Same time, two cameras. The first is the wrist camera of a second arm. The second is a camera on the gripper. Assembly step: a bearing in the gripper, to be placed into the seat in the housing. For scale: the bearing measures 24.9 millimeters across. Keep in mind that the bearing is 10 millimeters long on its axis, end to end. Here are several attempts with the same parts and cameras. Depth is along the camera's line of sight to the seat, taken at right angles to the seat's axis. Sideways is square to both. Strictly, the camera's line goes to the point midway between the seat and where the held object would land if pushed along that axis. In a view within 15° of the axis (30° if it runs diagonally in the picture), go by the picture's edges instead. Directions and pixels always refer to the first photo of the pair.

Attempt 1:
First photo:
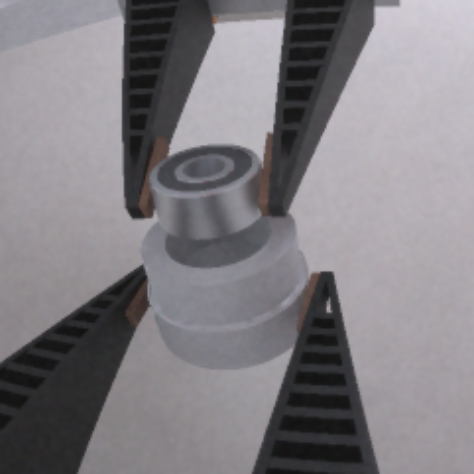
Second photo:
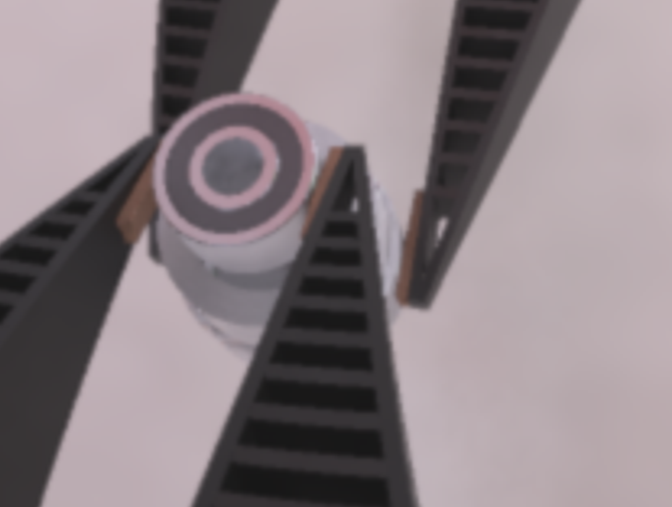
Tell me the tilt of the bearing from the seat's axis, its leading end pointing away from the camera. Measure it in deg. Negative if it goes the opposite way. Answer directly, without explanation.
0
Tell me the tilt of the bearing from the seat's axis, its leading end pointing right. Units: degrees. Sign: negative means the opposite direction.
0
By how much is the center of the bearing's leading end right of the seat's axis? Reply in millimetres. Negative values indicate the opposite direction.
0.0
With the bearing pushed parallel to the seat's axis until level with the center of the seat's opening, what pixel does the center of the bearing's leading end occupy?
(217,235)
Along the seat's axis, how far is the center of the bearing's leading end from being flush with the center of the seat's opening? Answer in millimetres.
7.2 mm

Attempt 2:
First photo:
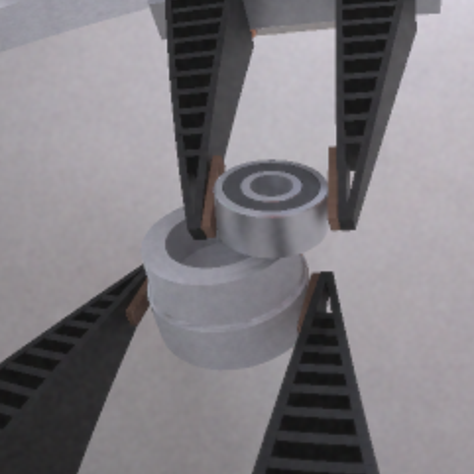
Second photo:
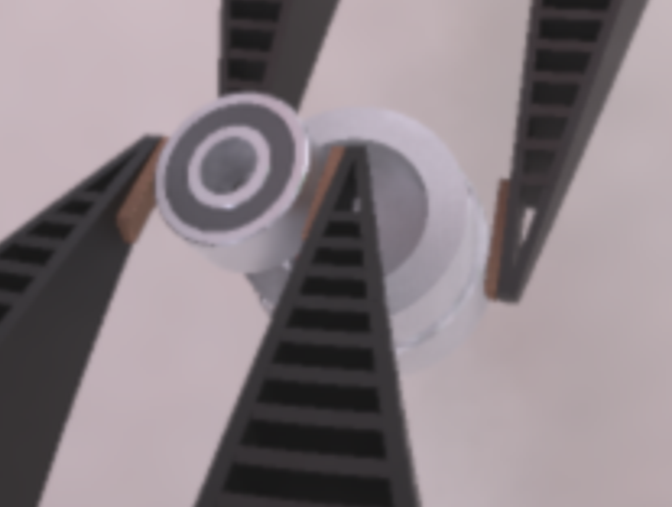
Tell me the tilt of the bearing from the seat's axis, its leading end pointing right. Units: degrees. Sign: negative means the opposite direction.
-6
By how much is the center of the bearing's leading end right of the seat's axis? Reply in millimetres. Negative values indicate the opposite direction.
12.8
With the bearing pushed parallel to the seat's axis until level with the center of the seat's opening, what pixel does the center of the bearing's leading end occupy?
(274,235)
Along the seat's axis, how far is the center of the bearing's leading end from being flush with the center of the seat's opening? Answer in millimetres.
2.9 mm
